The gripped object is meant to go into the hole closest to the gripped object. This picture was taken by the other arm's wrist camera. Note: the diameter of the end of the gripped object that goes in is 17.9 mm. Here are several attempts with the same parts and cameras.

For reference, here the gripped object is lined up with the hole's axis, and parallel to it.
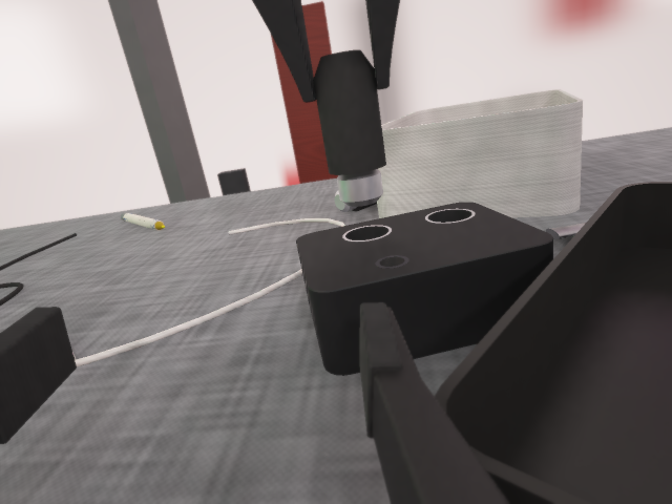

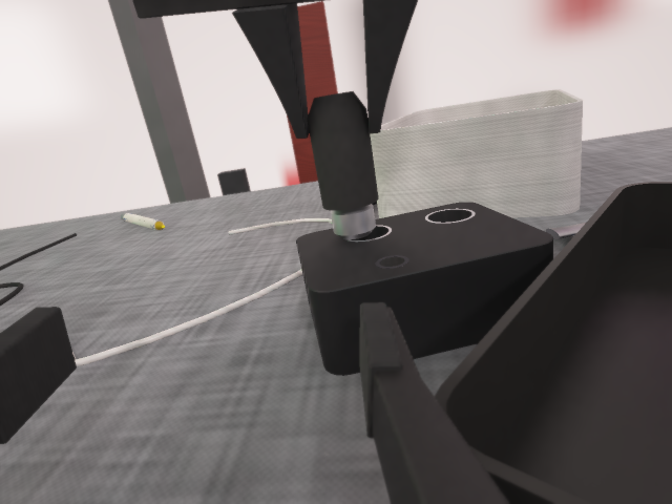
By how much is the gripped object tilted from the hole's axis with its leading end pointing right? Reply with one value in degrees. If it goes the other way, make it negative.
0

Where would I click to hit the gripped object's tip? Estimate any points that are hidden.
x=355, y=234

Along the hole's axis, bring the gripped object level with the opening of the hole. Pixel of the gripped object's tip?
x=355, y=234

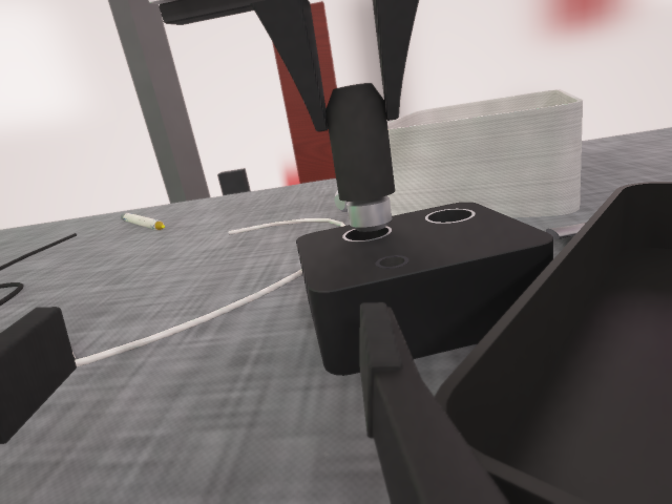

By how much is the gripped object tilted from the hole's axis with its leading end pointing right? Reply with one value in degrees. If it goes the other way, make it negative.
0

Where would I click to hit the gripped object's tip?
x=371, y=227

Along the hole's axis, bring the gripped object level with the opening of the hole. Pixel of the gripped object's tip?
x=372, y=231

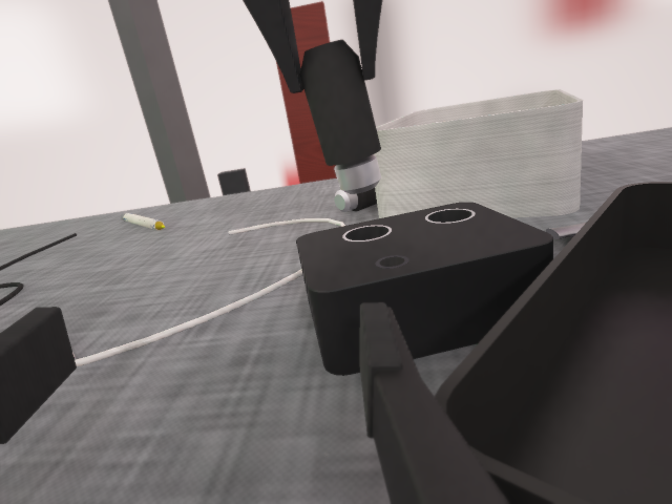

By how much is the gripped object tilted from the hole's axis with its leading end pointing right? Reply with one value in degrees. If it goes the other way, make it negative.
+7

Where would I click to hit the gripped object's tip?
x=362, y=188

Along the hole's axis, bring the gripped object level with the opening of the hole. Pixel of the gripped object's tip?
x=368, y=229

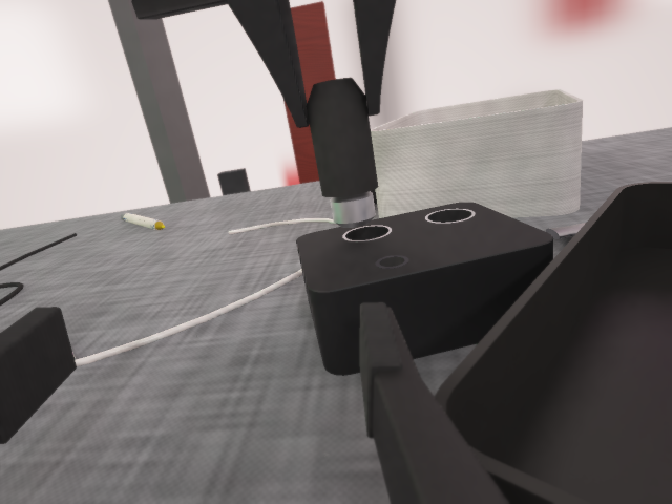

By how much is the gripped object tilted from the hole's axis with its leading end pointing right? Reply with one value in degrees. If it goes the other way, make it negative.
0

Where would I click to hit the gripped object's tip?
x=355, y=223

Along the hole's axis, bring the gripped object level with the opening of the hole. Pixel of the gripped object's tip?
x=357, y=234

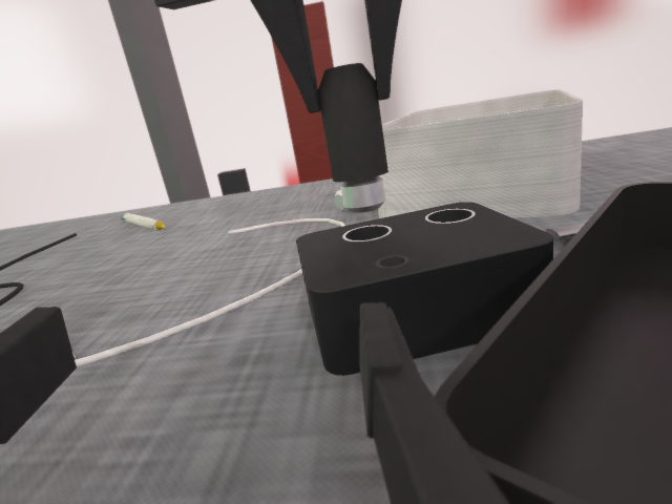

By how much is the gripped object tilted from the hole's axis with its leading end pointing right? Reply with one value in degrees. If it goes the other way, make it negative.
+1

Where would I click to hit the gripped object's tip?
x=365, y=209

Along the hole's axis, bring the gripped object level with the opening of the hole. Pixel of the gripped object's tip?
x=368, y=229
